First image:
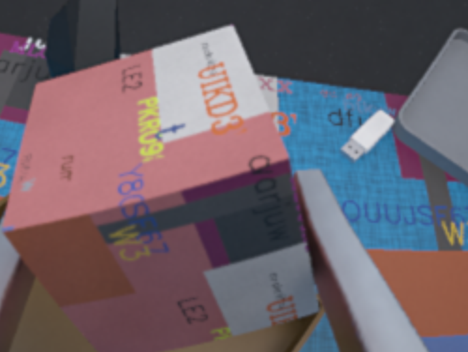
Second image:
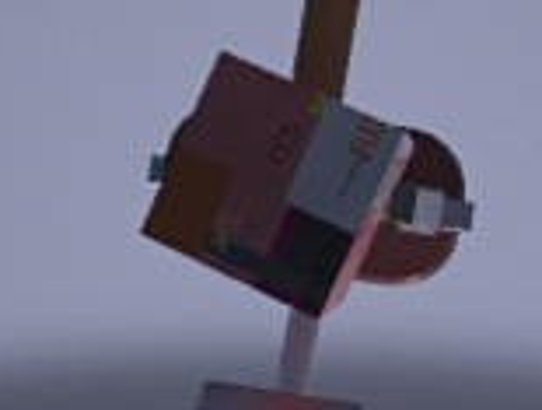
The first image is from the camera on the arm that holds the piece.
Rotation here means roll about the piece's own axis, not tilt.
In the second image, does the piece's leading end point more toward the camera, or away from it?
Toward

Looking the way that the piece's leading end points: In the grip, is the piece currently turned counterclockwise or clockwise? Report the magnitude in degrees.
Counterclockwise, 16°

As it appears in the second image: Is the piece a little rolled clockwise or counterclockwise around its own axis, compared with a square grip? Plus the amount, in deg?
Clockwise, 16°
